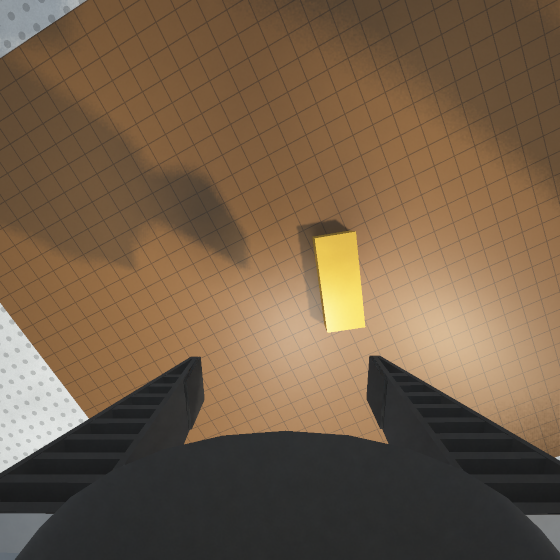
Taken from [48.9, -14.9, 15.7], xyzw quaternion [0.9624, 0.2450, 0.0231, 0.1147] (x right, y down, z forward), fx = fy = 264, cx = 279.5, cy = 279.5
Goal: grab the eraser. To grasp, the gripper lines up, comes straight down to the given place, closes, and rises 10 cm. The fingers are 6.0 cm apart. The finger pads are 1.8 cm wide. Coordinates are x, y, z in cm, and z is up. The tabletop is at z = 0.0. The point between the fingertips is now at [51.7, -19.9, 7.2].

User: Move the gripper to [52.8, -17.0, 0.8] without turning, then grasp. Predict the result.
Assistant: It's held firmly, and lifts cleanly.

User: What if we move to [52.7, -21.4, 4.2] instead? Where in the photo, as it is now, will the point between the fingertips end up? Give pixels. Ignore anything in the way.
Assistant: [287, 375]

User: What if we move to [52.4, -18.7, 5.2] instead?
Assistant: [312, 336]
